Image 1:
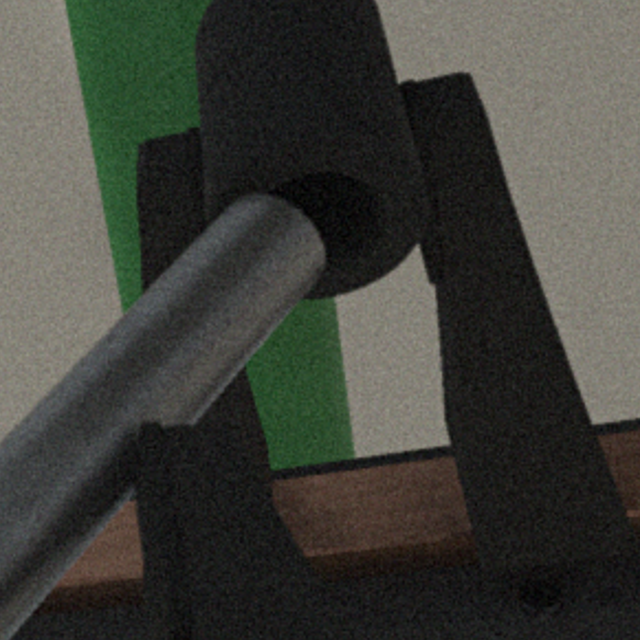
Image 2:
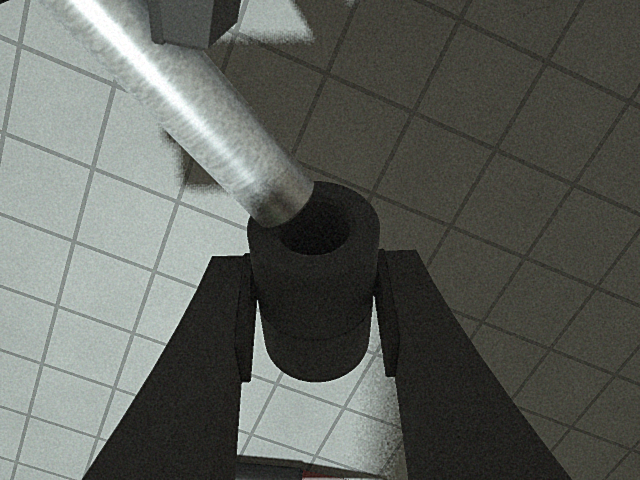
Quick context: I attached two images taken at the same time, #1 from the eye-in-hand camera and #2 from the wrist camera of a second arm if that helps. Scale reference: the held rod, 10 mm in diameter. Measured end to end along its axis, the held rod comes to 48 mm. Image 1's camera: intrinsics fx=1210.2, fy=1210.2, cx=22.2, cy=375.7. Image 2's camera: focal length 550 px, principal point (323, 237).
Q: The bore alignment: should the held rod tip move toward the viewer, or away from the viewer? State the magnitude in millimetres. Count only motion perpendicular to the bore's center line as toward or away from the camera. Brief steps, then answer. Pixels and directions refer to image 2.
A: Image 2: leading end at (288, 203), bore at (313, 223)
Image 1: leading end at (277, 238), bore at (317, 225)
Let g be the gap along the axis, d the offset away from image 2's camera, and s the offset to the right in image 2
s ≈ -3.5 mm
In image 2 it looks 3.0 mm out along the axis: 0.69 g + 0.72 d + 0.02 s = 3.0
In image 1 it looks 0.5 mm out along the axis: 0.66 g - 0.75 d - 0.03 s = 0.5
Solving: g = 2.6 mm, d = 1.8 mm
=> 1.8 mm toward

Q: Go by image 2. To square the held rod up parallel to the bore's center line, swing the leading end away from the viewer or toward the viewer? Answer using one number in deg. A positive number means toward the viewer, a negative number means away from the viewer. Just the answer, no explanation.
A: -10
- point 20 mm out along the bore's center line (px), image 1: (345, 392)
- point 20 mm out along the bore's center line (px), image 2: (309, 106)
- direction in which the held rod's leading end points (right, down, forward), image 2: [0.57, 0.62, 0.54]
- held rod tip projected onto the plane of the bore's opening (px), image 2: (289, 216)
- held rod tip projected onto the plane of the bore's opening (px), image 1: (274, 218)

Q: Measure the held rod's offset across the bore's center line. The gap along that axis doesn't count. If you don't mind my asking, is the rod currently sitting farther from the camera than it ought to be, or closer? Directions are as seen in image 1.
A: closer

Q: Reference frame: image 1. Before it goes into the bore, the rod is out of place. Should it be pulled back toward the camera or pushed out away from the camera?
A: Pushed out
